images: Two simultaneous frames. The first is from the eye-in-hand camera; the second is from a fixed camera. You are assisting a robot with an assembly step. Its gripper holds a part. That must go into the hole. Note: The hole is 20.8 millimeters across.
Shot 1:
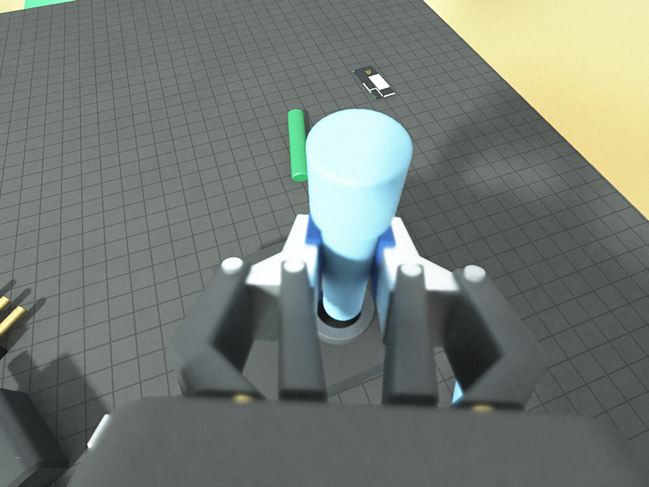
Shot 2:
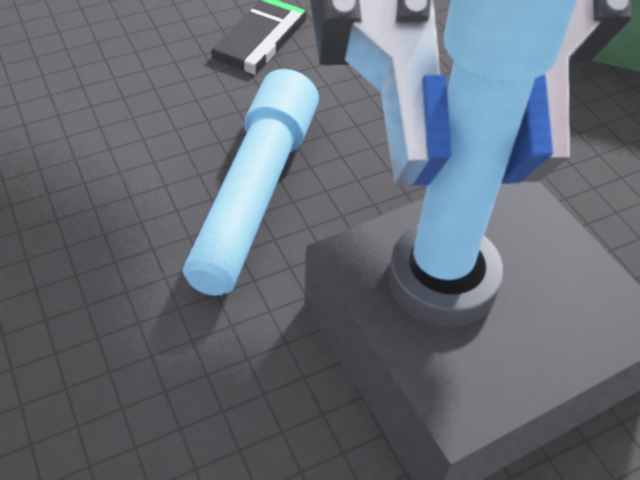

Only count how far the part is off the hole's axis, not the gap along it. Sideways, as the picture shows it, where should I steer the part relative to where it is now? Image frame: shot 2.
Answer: Further right
